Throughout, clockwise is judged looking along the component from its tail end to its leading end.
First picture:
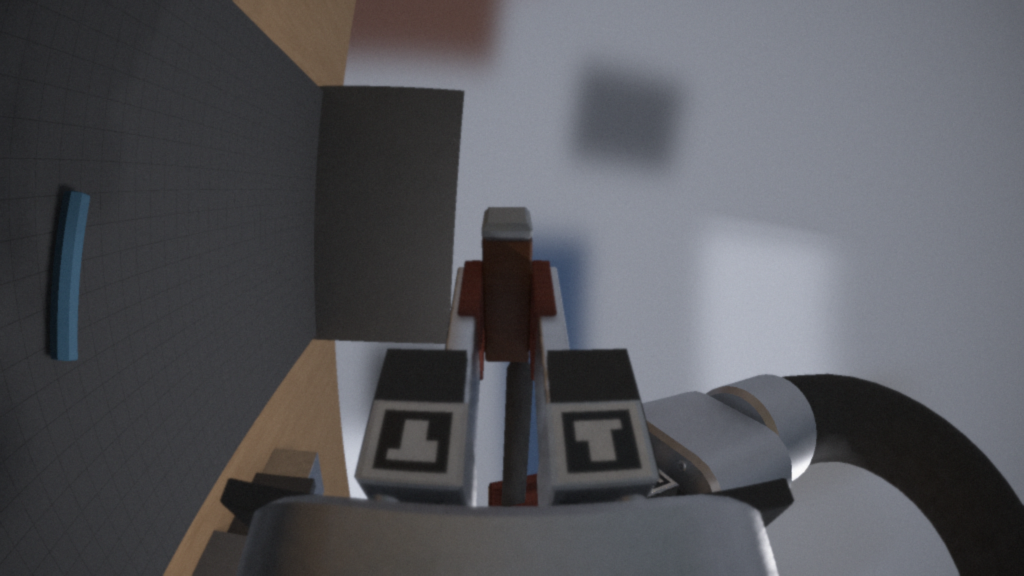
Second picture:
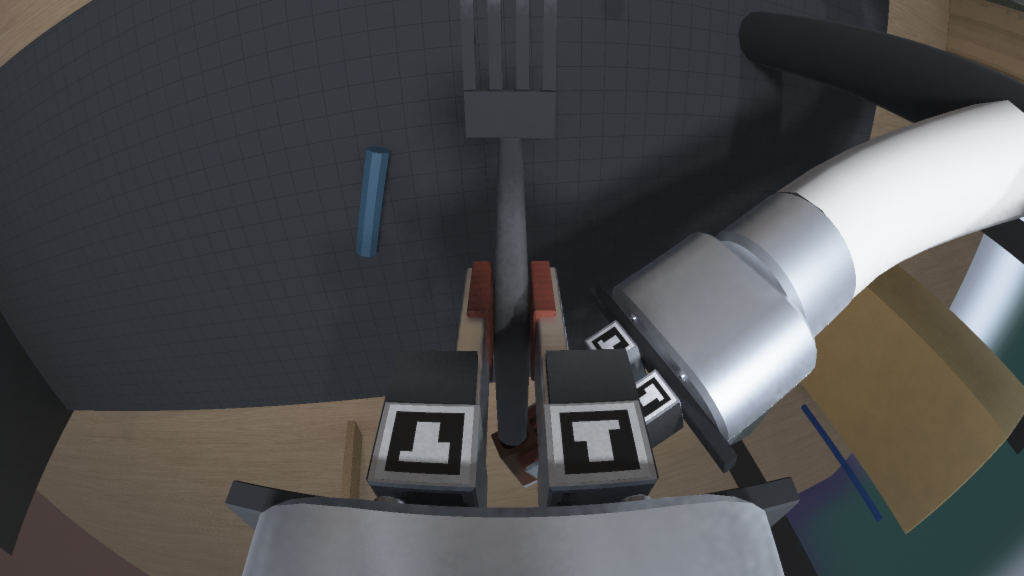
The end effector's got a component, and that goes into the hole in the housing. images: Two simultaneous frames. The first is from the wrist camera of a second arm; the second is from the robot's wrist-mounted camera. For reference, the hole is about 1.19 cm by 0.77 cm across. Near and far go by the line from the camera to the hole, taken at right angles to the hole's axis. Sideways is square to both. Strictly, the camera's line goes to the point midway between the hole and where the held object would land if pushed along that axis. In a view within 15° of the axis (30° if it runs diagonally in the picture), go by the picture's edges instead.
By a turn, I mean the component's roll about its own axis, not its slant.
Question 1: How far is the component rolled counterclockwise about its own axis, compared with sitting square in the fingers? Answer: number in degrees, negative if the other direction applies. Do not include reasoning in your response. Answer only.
-5
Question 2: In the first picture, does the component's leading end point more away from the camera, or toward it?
Toward
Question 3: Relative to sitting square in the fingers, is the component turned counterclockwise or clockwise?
Clockwise
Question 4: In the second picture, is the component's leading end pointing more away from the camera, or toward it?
Away
